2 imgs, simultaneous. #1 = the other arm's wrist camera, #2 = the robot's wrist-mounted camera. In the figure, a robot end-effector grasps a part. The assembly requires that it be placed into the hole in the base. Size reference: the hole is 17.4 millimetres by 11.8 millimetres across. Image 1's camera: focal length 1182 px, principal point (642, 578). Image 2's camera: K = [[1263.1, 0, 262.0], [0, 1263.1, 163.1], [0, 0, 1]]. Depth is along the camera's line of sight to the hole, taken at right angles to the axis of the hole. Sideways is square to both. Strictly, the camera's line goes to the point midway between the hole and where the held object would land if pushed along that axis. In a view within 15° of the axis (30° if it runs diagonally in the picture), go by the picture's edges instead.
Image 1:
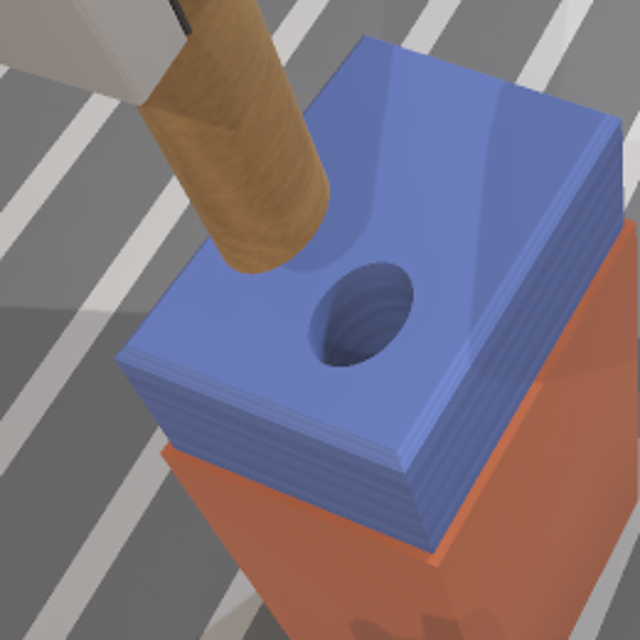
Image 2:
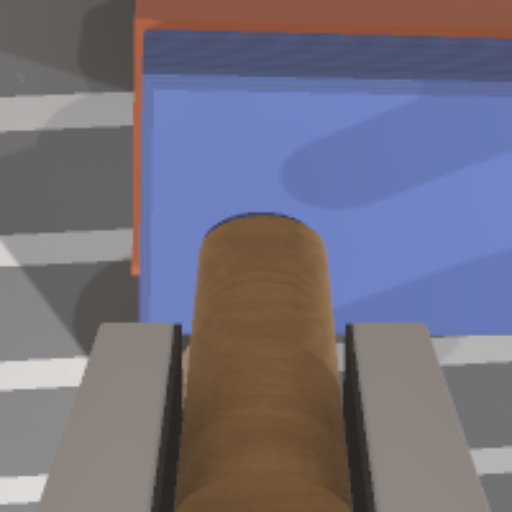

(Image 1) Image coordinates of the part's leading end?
(274, 214)

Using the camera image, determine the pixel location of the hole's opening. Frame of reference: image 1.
(361, 313)

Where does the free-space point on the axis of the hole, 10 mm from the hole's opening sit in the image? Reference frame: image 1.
(343, 260)

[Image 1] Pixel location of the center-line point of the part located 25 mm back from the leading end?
(192, 44)

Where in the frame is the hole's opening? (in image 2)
(260, 247)

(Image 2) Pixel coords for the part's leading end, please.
(263, 254)

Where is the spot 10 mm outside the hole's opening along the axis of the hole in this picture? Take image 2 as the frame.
(265, 279)

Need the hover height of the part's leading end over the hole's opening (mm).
15.8 mm

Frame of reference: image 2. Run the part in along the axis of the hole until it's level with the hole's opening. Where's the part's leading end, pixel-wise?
(255, 204)

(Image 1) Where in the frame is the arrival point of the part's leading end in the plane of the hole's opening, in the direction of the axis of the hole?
(309, 301)

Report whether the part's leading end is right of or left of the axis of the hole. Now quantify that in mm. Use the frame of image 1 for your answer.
Left, 5.6 mm

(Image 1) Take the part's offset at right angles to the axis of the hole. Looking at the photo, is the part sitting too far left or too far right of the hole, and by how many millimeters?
Too far left, 5.6 mm

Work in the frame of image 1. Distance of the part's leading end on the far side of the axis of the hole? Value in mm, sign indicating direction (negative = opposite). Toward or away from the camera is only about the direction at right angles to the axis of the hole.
4.3

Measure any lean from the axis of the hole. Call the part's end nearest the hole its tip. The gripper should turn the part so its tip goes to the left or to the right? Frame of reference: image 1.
So the tip goes to the left.

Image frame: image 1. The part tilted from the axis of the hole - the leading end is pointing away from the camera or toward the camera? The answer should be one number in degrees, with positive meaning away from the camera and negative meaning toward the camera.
3

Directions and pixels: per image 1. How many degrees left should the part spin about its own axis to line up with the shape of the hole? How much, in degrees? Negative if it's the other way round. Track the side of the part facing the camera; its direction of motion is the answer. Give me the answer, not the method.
3

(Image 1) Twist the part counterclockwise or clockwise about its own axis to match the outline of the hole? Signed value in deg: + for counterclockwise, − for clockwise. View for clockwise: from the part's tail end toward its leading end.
-3
